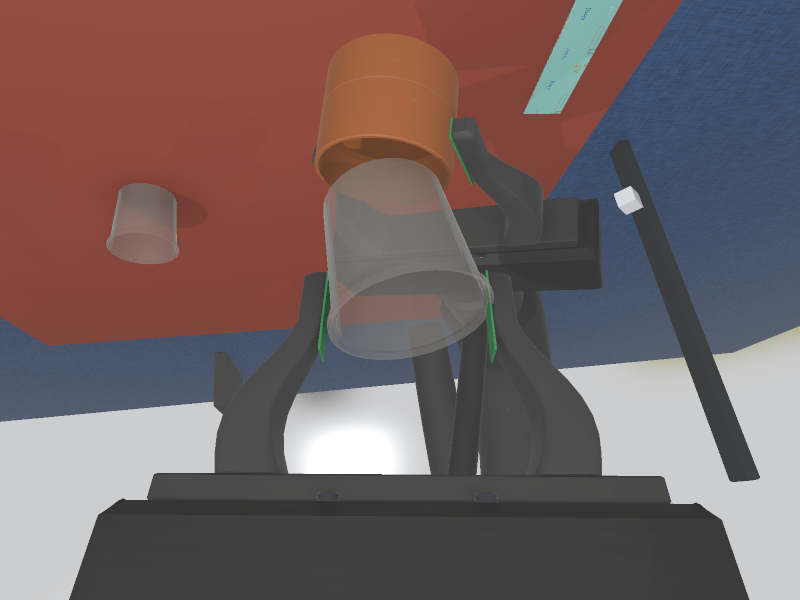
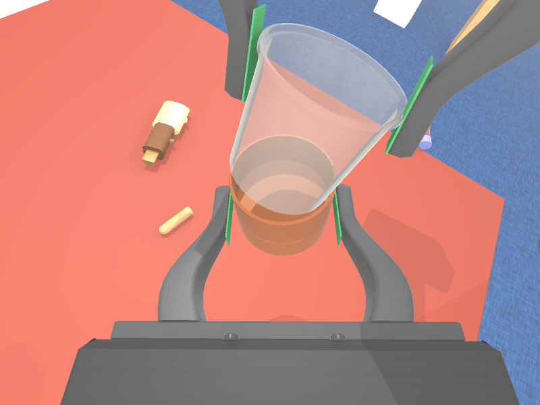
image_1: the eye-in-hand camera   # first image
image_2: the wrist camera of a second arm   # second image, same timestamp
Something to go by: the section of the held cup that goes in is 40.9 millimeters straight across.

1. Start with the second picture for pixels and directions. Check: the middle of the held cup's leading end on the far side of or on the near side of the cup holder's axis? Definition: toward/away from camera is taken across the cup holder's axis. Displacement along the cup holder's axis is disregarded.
Near side
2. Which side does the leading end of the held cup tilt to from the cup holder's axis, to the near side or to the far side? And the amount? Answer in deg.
11 deg to the near side
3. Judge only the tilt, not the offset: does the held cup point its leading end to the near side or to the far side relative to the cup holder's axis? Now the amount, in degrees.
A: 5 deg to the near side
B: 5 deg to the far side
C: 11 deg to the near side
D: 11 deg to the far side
C
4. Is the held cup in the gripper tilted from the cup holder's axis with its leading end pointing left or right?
Left
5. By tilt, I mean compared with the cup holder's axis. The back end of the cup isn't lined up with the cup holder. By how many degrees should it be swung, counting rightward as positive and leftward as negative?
-23°
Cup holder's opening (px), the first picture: [383, 175]
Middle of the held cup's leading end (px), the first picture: [383, 205]
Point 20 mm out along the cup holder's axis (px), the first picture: [377, 230]
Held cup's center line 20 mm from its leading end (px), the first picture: [394, 251]
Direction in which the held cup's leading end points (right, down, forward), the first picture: [-0.20, -0.82, 0.53]
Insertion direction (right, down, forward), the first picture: [0.09, -0.96, 0.25]
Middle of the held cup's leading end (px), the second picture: [279, 172]
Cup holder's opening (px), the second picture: [282, 175]
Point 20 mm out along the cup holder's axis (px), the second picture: [282, 145]
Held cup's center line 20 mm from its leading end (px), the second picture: [300, 134]
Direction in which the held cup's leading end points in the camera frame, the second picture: [-0.35, 0.59, 0.73]
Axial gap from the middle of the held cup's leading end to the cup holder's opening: 9.0 mm
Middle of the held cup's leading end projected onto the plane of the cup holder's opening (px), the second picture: [279, 184]
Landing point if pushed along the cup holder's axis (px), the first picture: [386, 182]
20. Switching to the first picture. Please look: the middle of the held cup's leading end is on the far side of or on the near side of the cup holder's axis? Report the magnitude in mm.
4.4 mm to the far side
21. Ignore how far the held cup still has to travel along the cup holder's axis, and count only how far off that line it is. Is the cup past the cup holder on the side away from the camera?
Yes
